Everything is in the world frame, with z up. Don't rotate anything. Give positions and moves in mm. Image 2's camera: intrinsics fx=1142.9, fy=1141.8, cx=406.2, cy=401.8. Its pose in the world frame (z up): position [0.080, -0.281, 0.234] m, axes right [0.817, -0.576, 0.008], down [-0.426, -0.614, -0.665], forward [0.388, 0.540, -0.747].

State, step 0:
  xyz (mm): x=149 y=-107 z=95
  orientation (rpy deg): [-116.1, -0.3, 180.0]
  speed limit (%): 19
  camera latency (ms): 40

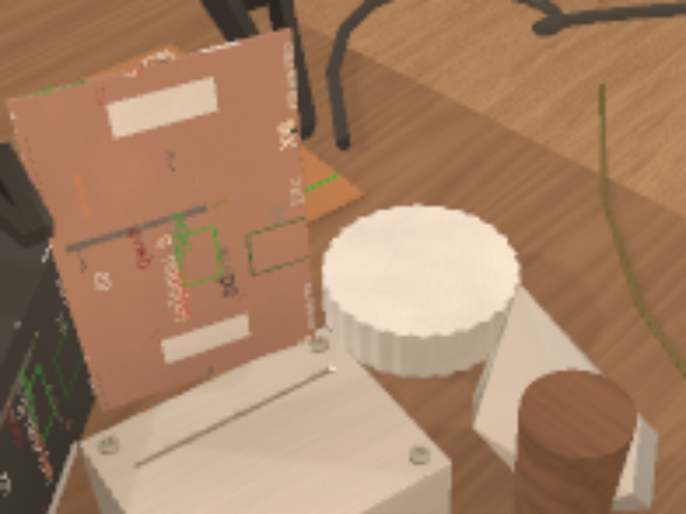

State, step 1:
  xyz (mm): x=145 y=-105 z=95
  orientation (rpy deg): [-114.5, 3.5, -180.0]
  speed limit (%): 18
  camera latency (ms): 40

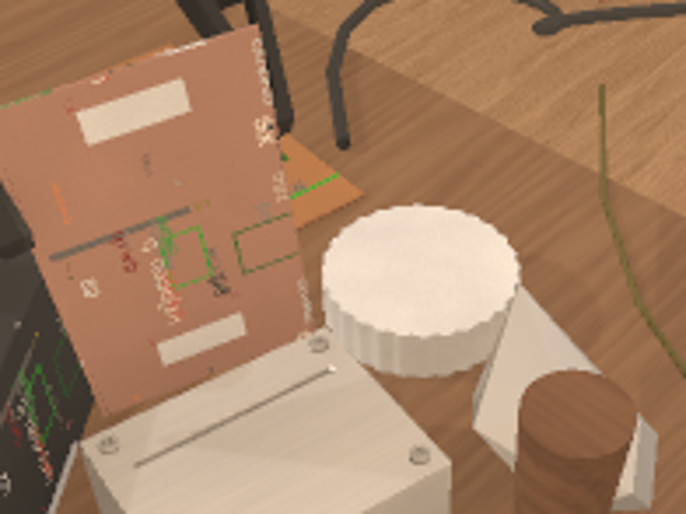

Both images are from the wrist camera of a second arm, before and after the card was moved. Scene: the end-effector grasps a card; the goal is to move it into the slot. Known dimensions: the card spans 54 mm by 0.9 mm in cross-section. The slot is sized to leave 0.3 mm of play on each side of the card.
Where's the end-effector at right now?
x=145 y=-105 z=95
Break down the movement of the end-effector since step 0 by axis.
x=-4 y=2 z=0
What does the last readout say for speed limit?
18%
